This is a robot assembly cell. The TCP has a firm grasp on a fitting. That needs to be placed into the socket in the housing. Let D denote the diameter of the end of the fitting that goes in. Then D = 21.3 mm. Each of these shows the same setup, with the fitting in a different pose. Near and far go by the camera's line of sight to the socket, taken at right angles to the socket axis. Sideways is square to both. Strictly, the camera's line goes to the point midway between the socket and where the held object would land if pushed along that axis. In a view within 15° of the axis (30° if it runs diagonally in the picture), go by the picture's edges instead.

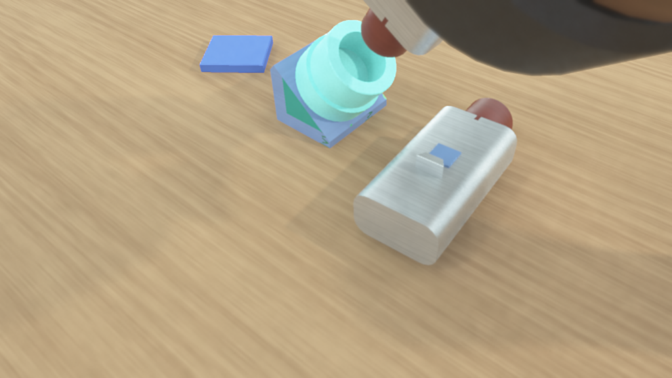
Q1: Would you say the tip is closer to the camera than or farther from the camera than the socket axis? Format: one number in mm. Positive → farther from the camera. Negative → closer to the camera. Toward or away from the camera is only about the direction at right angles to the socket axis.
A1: -5.3

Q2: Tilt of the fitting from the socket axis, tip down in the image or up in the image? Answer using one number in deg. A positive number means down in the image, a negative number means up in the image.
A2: 8.6

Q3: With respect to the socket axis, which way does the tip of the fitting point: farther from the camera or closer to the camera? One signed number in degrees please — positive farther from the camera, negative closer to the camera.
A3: 2.6
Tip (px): (384, 35)
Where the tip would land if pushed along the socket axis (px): (354, 61)
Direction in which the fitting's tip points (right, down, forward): [-0.33, 0.32, 0.89]
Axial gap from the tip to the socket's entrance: 23.6 mm

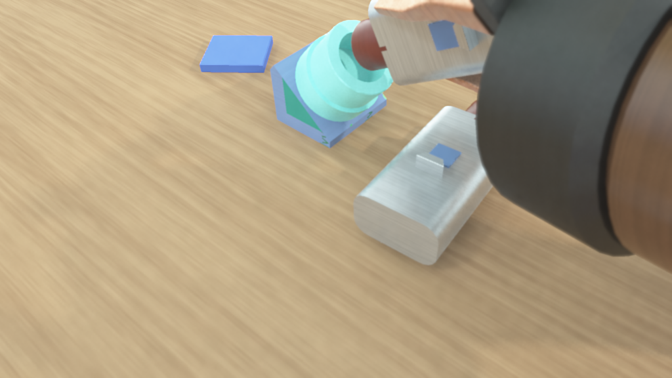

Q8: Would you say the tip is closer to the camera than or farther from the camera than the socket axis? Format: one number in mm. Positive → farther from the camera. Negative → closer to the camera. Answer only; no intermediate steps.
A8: -0.7

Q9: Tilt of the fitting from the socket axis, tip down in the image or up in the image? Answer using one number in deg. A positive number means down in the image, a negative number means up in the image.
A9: -20.3

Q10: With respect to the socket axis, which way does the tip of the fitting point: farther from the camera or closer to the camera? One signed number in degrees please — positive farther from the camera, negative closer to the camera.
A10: -1.2
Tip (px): (368, 45)
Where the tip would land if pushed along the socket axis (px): (359, 54)
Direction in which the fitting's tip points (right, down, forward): [-0.68, -0.02, 0.74]
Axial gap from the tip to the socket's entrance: 7.8 mm
